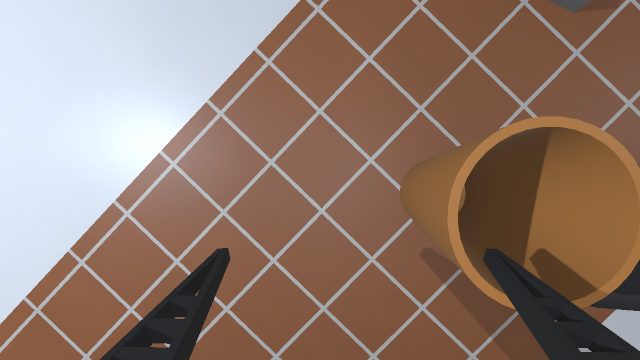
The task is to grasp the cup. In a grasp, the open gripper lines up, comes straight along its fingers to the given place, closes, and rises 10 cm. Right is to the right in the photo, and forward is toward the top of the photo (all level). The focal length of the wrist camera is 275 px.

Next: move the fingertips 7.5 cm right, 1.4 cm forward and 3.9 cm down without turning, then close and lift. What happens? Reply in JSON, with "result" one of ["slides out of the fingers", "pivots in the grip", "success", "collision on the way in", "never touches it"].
{"result": "success"}

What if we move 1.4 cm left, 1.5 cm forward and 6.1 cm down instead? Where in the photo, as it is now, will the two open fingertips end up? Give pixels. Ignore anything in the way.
(242, 195) and (398, 195)

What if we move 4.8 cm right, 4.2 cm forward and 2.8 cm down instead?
(355, 143) and (560, 142)

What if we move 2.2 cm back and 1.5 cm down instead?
(242, 294) and (462, 296)

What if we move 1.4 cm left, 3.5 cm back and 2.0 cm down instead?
(214, 319) and (423, 320)

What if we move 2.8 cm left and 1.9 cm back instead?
(154, 304) and (404, 306)

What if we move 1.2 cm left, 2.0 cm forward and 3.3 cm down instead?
(227, 190) and (417, 189)

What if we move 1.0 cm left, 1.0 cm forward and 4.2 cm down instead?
(238, 209) and (415, 209)

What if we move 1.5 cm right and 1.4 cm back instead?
(271, 291) and (527, 293)
